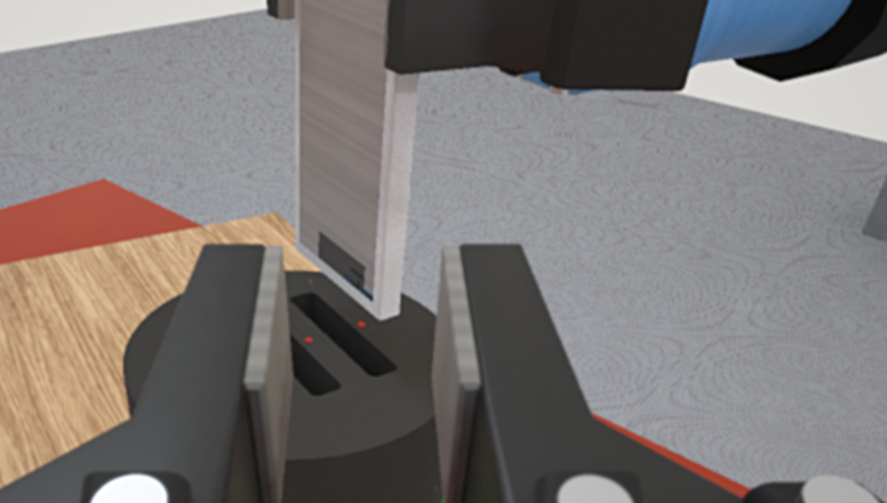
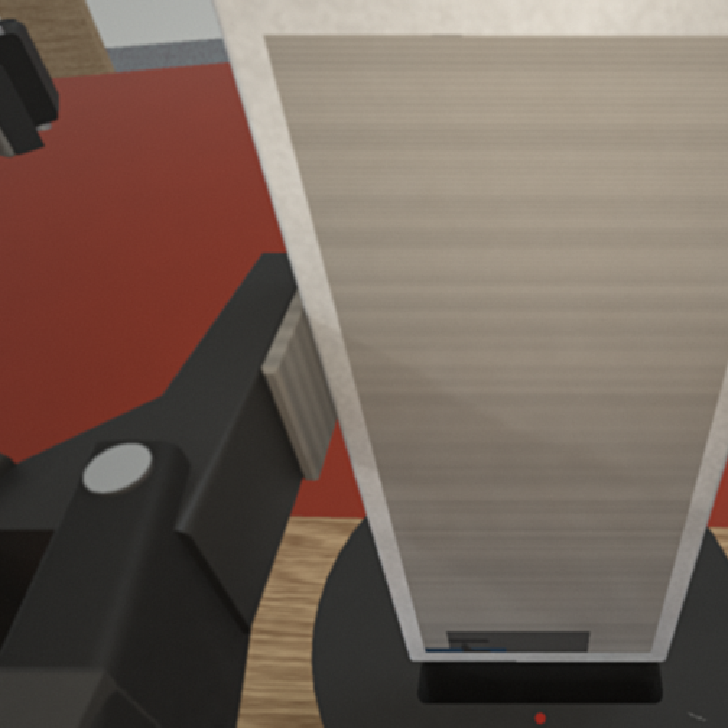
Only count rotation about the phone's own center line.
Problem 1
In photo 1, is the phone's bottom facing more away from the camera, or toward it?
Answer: away

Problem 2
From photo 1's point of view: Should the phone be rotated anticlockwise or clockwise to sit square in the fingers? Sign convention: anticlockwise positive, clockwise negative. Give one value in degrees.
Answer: 0
